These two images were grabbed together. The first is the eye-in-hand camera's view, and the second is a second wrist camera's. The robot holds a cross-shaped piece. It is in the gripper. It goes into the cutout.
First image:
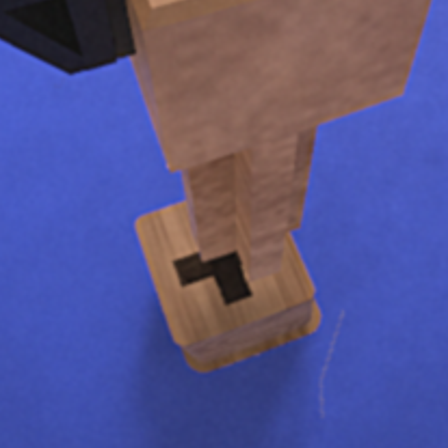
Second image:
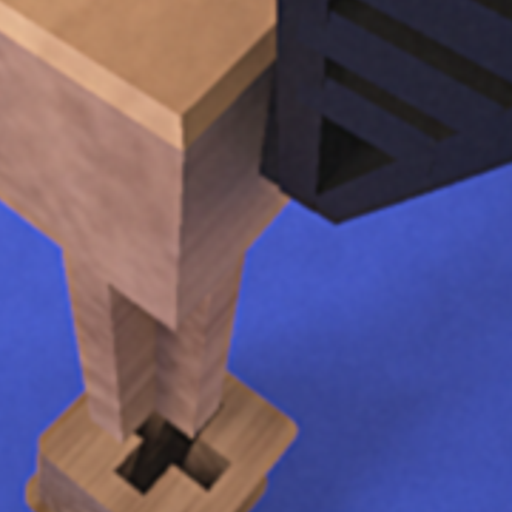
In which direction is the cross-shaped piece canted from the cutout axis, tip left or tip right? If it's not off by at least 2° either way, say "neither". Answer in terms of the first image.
left
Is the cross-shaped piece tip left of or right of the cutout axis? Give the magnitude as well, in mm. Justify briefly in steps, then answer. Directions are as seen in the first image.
Tip at [246, 231], cutout at [222, 258]
Gap along the axis ≈ 11.5 mm
Pushed straight in, it lands at [250, 249]
Its miss has a component of 29.5 px right
Scale that way ≈ 5.54 px/mm
Offset = 29.5 / 5.54 = 5.3 mm
Final answer: 5.3 mm right
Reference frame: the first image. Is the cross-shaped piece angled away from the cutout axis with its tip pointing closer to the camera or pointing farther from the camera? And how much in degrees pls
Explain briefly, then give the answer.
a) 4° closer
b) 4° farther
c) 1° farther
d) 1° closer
Tip at [246, 231]
50 mm back along its center line: [246, 52]
If it were straight, that would be at [214, 89]
The difference has a component of 28.3 px farther from the camera
At about 8.21 px/mm, that's 28.3 / 8.21 = 3.4 mm
Its rear end leans asin(3.4 / 50) = 4° that way, so its tip points closer to the camera
Final answer: a
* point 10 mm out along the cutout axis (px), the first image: [216, 243]
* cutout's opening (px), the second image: [170, 438]
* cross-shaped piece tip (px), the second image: [151, 382]
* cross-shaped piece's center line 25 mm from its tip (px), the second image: [151, 292]
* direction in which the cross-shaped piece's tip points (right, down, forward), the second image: [0.01, 0.67, 0.74]
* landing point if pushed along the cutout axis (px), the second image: [142, 412]
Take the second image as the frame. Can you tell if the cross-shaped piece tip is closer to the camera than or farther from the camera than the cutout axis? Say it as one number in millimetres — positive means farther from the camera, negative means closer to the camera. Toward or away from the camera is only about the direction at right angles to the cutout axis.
2.3
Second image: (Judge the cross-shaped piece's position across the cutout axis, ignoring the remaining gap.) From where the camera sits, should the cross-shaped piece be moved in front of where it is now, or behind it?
in front
